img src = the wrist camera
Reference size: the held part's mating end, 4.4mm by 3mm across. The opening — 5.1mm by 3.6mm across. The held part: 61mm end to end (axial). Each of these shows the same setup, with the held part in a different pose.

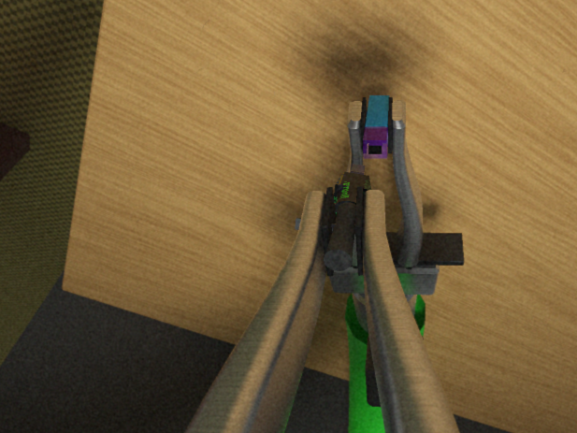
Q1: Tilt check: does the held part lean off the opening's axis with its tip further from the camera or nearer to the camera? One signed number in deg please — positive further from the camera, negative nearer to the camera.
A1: 10
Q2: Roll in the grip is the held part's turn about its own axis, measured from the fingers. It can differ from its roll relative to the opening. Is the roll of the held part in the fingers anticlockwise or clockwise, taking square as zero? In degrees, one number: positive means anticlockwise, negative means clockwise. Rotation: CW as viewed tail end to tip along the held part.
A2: -10
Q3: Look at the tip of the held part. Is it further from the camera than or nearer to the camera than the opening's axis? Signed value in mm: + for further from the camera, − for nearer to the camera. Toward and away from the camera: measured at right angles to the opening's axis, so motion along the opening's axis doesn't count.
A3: -2
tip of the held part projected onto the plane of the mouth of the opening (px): (361,144)
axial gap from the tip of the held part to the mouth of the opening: 18 mm

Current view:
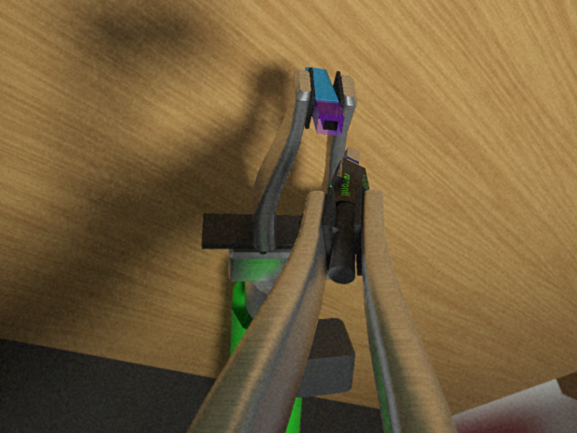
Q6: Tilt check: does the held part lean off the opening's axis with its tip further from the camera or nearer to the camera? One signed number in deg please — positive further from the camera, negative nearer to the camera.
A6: 6
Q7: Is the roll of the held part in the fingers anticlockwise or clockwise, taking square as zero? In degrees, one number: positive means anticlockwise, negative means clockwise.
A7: -30
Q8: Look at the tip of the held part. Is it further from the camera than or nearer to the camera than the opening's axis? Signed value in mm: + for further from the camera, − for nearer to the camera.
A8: 4
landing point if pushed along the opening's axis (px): (344,131)
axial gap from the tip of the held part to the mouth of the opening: 15 mm

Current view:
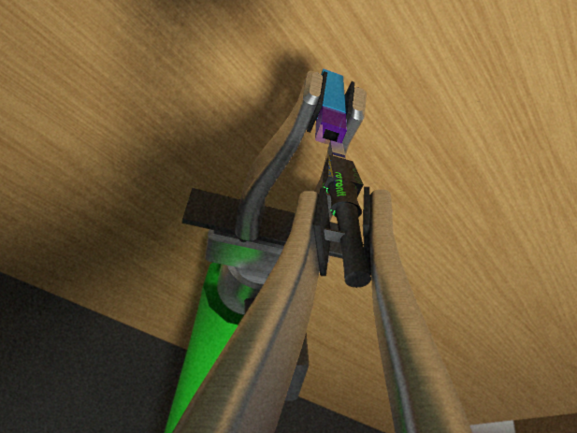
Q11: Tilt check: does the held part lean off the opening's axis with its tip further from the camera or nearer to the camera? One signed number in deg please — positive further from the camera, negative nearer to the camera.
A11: 0
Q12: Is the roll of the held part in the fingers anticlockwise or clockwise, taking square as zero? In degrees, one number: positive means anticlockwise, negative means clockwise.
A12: -24
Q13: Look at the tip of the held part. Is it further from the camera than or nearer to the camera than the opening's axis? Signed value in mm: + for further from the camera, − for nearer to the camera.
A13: 0
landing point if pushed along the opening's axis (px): (335,135)
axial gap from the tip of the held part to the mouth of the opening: 7 mm

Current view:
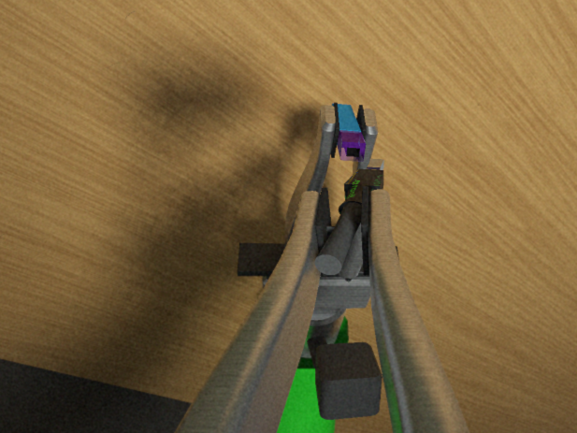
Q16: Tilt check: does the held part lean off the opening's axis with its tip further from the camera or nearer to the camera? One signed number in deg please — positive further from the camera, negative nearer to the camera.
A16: 10
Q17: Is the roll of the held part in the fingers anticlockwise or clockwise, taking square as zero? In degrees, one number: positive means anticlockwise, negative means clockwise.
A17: 0
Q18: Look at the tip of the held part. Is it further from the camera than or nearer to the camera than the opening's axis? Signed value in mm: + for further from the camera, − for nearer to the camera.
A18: -4
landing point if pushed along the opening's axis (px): (367,137)
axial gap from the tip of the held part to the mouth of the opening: 22 mm

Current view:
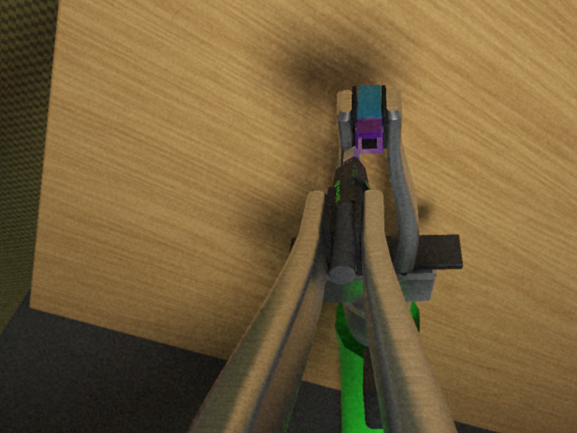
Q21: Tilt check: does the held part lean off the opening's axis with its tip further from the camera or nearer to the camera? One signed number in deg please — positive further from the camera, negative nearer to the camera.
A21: 0
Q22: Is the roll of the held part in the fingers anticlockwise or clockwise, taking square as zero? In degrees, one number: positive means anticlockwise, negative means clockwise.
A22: 32
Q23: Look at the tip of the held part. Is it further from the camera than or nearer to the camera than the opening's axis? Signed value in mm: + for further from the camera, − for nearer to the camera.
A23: 3
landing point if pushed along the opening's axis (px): (352,150)
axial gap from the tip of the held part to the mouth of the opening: 1 mm

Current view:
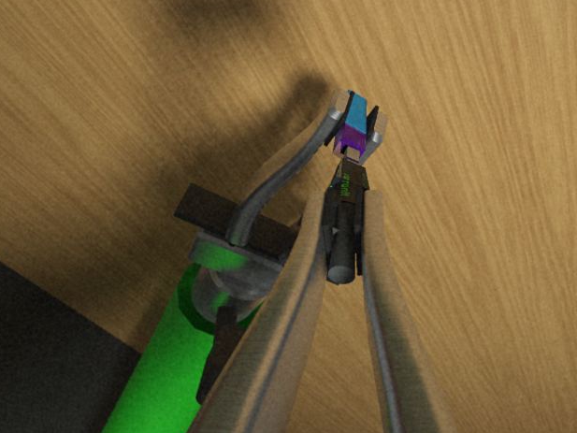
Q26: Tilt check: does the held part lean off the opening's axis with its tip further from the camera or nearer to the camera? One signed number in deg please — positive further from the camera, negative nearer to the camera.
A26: 0
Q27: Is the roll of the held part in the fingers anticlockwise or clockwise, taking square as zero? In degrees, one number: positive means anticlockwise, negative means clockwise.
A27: -28
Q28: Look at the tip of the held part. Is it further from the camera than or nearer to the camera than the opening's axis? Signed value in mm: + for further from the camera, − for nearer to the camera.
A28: -2
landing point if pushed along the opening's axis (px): (352,147)
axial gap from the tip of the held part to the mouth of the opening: 3 mm

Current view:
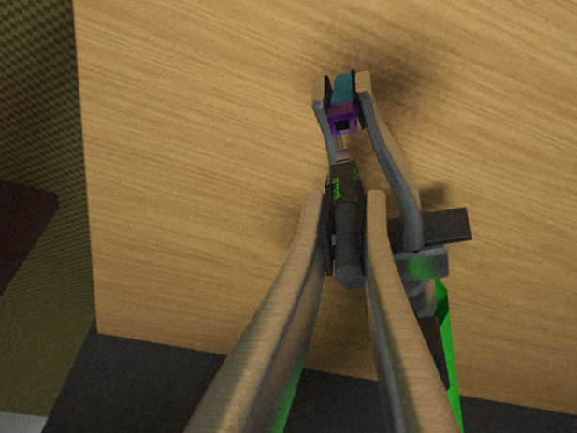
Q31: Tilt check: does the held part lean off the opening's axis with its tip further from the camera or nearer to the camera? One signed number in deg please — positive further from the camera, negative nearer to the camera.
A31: 1
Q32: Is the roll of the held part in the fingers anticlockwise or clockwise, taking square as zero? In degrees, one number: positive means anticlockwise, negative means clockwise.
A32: 9
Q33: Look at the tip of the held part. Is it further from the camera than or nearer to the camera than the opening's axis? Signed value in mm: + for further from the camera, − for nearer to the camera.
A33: 3
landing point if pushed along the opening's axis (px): (345,134)
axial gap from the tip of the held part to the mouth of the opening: 15 mm

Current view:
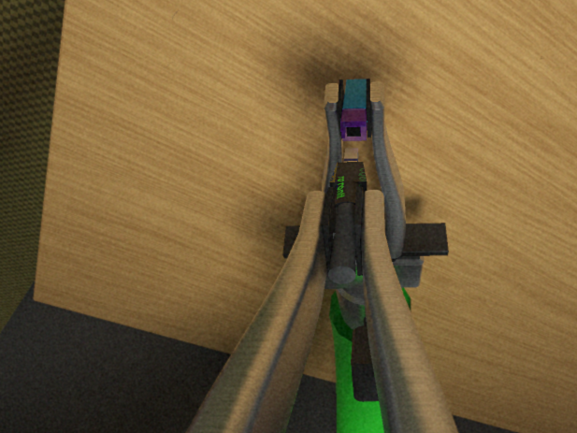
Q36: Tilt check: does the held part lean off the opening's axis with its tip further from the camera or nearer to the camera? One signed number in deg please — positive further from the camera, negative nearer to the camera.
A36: 0
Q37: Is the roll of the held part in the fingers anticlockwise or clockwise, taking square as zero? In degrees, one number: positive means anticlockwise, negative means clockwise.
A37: 0
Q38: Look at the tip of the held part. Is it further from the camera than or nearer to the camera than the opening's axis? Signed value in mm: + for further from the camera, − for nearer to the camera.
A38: 0
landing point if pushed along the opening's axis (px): (353,131)
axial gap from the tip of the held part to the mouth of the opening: 16 mm
